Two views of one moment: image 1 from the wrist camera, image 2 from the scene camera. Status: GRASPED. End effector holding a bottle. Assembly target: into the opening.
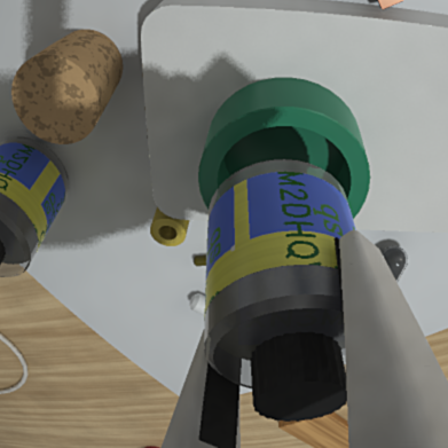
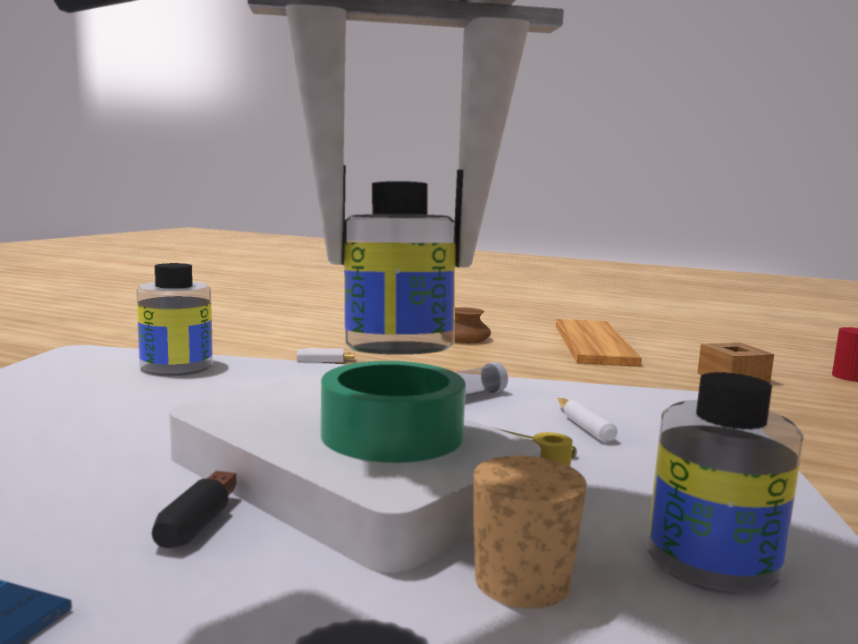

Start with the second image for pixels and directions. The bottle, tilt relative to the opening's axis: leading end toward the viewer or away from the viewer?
toward
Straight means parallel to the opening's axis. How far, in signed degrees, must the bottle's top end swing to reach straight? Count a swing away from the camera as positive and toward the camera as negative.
-6°
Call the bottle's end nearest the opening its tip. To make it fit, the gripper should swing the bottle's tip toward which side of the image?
Left
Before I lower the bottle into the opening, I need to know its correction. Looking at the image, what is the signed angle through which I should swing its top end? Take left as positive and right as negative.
-2°
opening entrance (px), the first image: [284, 185]
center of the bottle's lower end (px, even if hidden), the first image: [278, 212]
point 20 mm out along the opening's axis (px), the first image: [284, 225]
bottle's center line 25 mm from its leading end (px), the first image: [285, 276]
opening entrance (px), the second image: [393, 379]
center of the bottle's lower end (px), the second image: [399, 347]
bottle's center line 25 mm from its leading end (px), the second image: [399, 281]
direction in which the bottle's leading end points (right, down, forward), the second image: [0.00, 0.99, 0.10]
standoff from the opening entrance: 12.7 mm
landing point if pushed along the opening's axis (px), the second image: [398, 379]
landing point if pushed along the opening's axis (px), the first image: [278, 187]
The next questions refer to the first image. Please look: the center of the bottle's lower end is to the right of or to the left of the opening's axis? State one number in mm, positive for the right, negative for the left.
-1.8
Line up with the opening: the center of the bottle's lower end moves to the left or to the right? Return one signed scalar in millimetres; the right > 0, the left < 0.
1.8
